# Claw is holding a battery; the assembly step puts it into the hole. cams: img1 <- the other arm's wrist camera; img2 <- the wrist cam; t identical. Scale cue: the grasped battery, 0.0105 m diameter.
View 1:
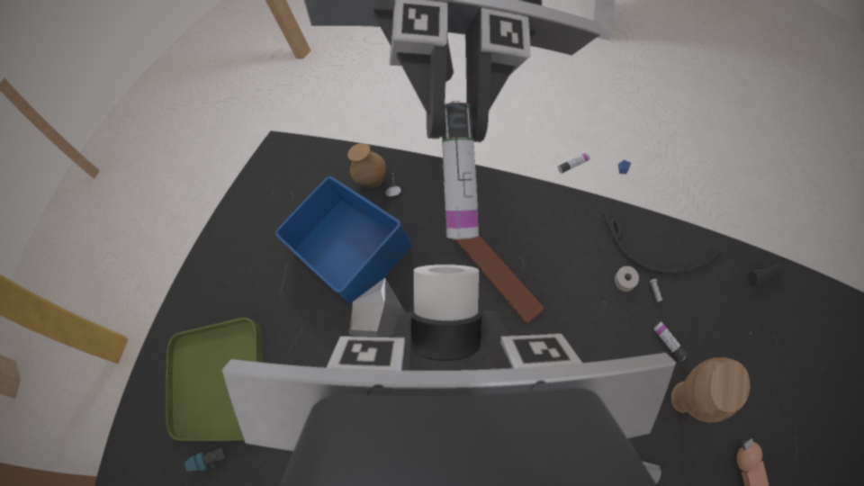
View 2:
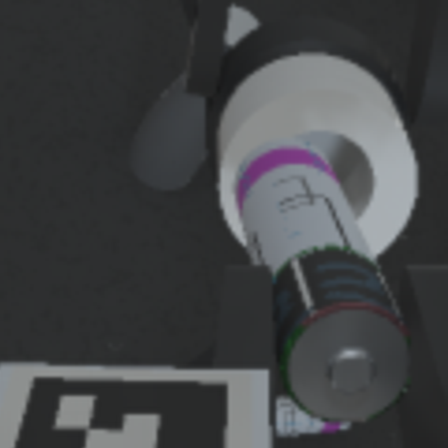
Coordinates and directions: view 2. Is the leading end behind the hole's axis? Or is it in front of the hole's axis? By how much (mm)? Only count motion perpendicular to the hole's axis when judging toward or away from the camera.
5.0 mm in front
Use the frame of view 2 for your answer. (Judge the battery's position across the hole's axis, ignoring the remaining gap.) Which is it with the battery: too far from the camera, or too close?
Too close to the camera, 5.0 mm.
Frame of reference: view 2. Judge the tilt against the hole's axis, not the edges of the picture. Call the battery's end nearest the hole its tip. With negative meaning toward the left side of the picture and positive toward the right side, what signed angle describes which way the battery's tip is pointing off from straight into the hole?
-4°
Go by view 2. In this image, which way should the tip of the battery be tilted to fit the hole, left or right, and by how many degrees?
Right, 4 degrees
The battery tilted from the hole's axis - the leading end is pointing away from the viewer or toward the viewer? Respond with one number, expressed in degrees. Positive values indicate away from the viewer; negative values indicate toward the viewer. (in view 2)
1
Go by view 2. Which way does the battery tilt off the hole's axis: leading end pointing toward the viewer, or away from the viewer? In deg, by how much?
1° away
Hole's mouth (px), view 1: (446, 269)
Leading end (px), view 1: (462, 237)
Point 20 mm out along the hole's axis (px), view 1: (446, 211)
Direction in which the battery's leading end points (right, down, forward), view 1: [0.06, 0.99, 0.15]
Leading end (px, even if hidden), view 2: (283, 185)
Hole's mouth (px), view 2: (318, 184)
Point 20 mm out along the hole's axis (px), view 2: (333, 253)
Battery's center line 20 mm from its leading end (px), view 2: (308, 254)
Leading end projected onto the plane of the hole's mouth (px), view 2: (278, 149)
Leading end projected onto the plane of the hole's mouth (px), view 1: (462, 271)
